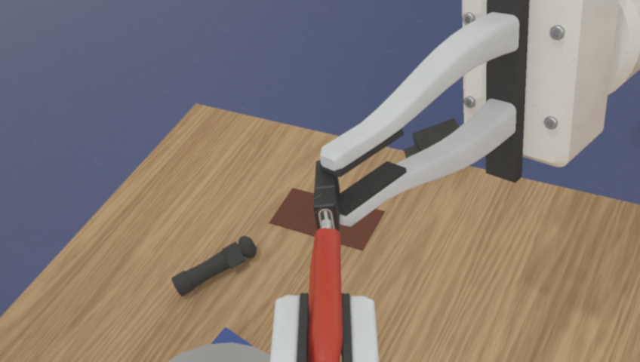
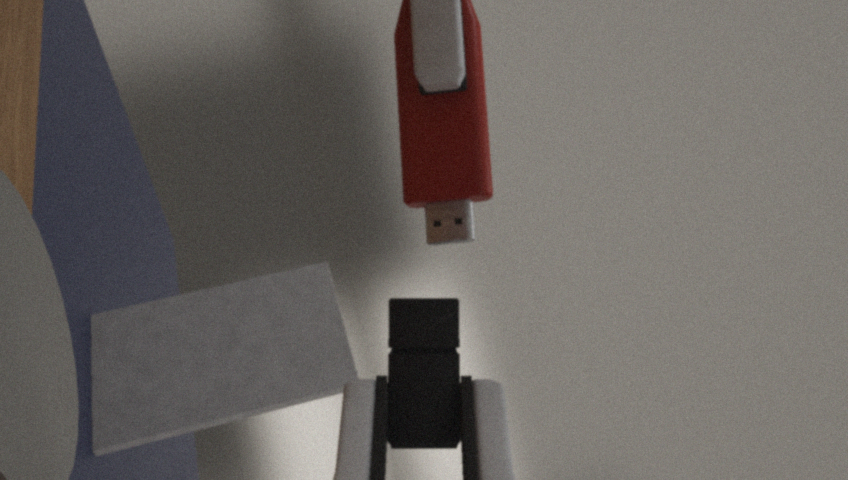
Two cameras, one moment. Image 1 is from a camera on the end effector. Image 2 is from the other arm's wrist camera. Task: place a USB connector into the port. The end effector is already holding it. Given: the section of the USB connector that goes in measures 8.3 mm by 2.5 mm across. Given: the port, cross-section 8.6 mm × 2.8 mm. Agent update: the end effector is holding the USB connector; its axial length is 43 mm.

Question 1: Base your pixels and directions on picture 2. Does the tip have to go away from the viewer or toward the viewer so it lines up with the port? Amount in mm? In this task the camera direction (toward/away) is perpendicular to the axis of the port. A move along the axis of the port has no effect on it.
0.2 mm away
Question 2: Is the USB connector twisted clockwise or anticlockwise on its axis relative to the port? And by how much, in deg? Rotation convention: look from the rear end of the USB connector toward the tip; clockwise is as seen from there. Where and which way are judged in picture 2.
15 deg clockwise
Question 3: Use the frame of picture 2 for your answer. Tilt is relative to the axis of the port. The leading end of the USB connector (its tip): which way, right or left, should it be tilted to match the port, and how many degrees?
Left, 3°
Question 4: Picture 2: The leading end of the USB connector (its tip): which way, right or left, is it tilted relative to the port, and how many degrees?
Right, 3°
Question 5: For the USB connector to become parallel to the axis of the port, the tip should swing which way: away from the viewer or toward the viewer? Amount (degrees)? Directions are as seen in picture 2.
0 deg
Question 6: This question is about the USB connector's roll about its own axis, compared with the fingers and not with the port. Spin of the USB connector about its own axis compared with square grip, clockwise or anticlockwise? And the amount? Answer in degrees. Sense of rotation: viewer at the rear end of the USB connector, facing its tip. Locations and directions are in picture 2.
7 deg clockwise
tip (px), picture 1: (324, 231)
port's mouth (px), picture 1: (326, 223)
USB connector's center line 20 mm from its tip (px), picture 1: (324, 290)
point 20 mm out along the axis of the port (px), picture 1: (325, 274)
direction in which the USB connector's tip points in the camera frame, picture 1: [0.01, -0.59, 0.81]
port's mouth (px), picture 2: (423, 299)
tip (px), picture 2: (450, 243)
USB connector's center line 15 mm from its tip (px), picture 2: (445, 156)
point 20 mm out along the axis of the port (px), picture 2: (423, 181)
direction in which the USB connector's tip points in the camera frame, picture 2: [0.06, 0.99, -0.15]
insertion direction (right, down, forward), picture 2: [0.00, 0.99, -0.15]
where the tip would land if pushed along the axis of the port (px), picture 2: (451, 299)
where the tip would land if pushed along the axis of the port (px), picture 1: (325, 209)
